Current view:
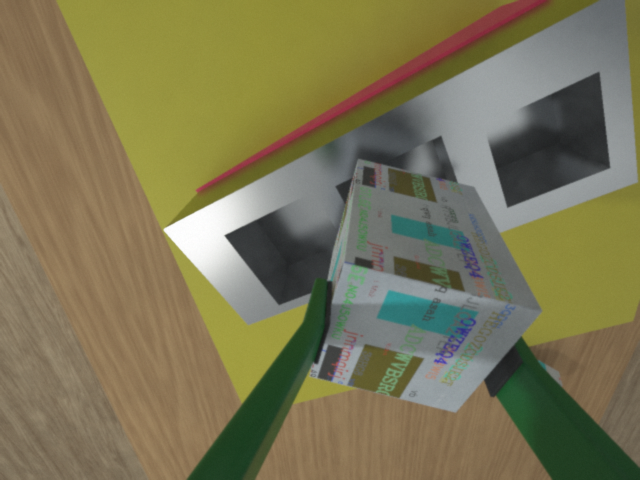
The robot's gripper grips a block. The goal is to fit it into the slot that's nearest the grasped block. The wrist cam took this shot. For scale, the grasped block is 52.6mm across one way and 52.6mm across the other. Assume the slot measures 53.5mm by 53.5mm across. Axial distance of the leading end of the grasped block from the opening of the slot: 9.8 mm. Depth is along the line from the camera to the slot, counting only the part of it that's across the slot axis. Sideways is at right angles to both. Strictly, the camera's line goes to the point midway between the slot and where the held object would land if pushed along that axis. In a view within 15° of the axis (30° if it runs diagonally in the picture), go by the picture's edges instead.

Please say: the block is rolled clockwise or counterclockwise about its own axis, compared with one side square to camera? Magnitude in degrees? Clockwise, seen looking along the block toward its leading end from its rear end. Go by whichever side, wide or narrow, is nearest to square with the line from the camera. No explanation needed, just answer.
clockwise, 23°
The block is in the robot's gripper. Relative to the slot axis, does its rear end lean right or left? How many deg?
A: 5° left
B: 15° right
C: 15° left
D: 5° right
A
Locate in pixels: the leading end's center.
(396, 221)
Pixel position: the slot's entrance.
(406, 207)
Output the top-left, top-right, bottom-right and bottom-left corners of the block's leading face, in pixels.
(358, 158), (474, 186), (429, 274), (333, 250)
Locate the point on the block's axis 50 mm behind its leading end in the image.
(403, 292)
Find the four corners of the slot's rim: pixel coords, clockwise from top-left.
(335, 186), (441, 135), (474, 228), (378, 264)
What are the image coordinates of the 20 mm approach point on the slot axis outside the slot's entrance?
(412, 227)
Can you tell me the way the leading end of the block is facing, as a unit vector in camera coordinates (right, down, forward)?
[0.14, -0.56, 0.82]
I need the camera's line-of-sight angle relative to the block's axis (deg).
31°
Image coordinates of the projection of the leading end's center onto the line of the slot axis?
(409, 216)
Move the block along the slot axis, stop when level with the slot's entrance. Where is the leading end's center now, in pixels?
(394, 212)
